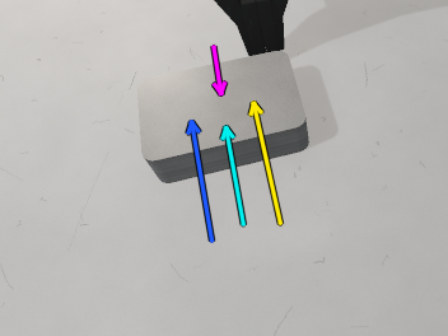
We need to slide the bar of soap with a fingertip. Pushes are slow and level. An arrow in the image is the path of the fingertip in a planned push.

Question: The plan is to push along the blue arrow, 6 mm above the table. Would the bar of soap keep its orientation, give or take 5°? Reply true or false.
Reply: false
